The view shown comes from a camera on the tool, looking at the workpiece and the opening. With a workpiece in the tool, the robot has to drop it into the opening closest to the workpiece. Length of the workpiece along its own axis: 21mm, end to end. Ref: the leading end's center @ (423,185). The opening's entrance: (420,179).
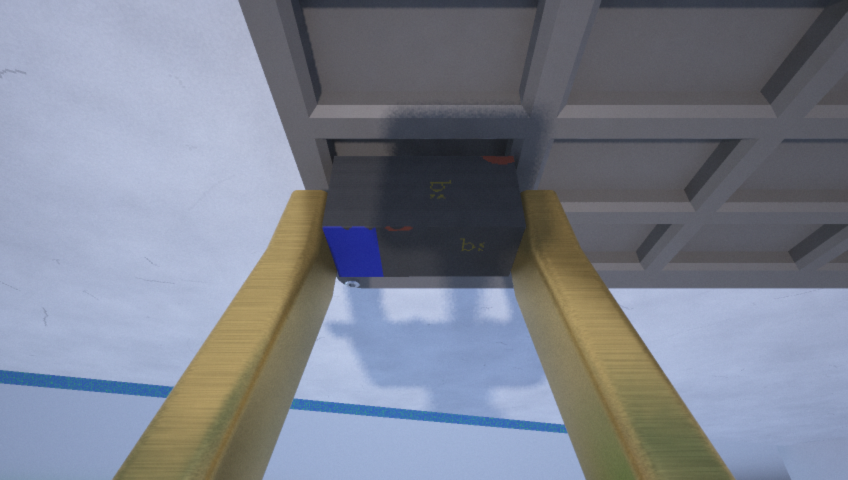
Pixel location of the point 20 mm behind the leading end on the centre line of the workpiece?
(424,249)
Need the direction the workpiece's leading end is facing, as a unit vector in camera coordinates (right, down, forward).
[0.00, -0.82, 0.57]
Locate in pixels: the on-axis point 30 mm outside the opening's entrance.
(419,279)
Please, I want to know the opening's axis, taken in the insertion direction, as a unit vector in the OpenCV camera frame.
[0.00, -0.82, 0.57]
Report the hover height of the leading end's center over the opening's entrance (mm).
1.8 mm
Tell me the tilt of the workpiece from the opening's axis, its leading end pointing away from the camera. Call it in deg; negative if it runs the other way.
0.0
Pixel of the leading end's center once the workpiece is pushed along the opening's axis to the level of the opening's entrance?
(423,180)
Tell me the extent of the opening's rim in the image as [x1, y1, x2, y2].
[324, 144, 514, 207]
